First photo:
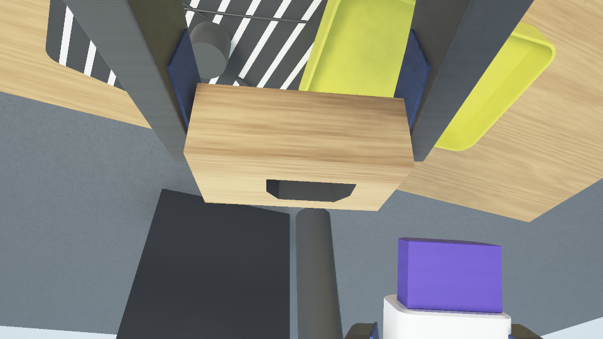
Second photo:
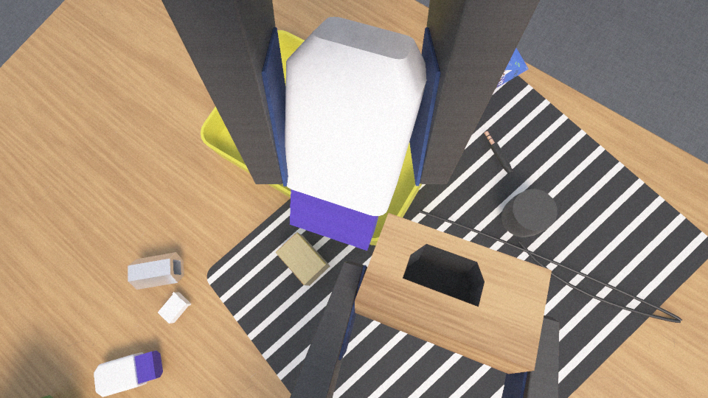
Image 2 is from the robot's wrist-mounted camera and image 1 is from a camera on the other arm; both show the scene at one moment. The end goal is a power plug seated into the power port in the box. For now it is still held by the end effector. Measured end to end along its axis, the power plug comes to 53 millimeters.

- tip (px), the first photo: (443, 240)
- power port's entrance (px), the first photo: (309, 191)
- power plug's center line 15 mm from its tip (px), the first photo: (442, 301)
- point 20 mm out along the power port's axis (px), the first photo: (308, 267)
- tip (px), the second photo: (335, 222)
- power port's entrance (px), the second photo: (445, 272)
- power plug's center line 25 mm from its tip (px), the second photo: (346, 153)
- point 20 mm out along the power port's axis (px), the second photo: (462, 250)
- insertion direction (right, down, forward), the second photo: [-0.01, 0.44, 0.90]
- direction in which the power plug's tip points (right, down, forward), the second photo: [-0.14, 0.70, 0.70]
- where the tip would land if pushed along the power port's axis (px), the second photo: (336, 237)
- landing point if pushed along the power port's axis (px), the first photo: (435, 196)
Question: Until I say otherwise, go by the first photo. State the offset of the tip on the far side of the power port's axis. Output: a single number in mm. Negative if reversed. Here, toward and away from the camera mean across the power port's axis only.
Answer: 8.8
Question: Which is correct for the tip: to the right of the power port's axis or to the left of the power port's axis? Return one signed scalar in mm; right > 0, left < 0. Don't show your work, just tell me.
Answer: 33.4
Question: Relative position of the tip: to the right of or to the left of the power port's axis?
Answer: right
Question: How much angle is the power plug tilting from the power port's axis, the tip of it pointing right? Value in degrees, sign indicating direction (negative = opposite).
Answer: 6
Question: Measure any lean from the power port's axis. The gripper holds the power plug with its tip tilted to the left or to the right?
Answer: The tip is tilted to the right.
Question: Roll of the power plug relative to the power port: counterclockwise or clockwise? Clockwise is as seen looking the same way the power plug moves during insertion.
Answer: counterclockwise
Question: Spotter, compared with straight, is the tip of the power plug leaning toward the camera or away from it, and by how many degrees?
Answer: Toward the camera, 19°
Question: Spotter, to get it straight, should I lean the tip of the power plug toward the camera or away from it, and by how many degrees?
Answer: Away from the camera, 19°
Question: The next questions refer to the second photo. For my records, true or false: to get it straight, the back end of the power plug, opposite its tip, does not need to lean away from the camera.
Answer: True
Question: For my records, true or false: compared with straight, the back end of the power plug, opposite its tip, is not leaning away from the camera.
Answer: False
